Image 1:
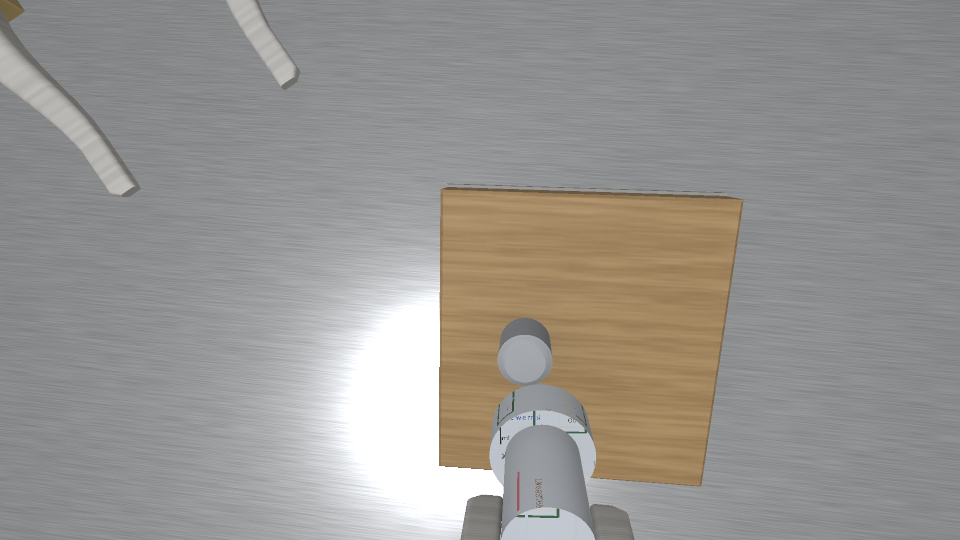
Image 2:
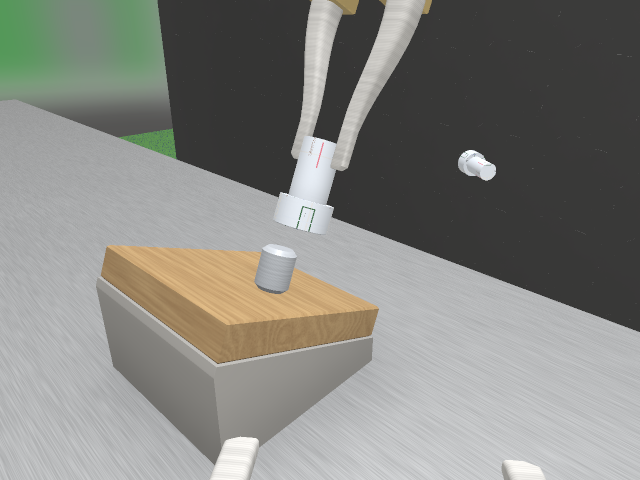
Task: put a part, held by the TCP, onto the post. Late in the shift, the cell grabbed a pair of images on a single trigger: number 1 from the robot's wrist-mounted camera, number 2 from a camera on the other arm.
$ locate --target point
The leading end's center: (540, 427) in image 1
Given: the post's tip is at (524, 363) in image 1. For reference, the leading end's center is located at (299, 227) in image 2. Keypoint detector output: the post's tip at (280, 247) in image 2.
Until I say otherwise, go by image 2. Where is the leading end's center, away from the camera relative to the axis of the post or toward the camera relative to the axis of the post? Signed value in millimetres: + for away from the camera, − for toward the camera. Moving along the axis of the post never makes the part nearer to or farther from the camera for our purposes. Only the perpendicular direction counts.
+13.6

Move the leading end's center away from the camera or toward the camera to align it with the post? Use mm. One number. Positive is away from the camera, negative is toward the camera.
-13.6

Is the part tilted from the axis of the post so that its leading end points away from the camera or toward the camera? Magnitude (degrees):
toward, 2°

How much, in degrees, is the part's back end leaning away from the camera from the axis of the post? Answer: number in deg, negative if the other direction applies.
+2

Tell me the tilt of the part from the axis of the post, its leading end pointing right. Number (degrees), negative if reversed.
-1

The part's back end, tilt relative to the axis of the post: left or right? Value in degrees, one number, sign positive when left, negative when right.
-1

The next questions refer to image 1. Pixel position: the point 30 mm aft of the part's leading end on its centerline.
(545, 507)

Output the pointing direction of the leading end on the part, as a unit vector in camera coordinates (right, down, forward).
[0.08, -0.27, 0.96]

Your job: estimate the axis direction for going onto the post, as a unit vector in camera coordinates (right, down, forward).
[0.09, -0.23, 0.97]

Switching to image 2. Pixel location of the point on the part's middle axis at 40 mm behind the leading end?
(323, 142)

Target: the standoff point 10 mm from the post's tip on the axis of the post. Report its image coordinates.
(286, 225)

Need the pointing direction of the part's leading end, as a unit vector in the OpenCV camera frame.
[-0.27, 0.96, 0.10]

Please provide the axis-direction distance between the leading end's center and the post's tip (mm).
9.0 mm

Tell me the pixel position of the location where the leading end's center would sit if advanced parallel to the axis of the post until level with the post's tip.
(294, 246)

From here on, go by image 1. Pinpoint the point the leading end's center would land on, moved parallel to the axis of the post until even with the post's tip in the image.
(539, 410)
